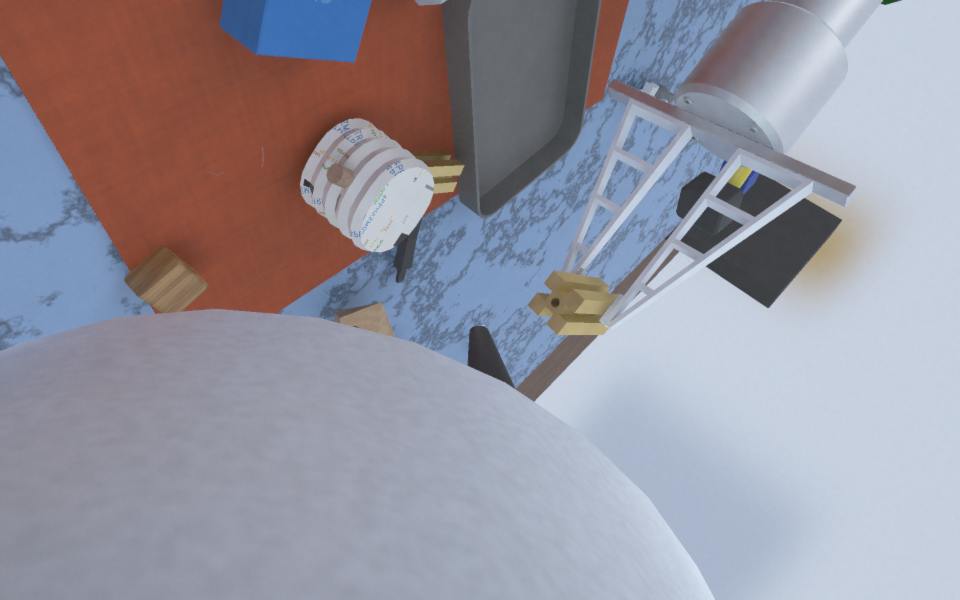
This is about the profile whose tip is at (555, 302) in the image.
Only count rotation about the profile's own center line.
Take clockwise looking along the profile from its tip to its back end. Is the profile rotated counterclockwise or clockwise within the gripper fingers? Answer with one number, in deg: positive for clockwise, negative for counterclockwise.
+8
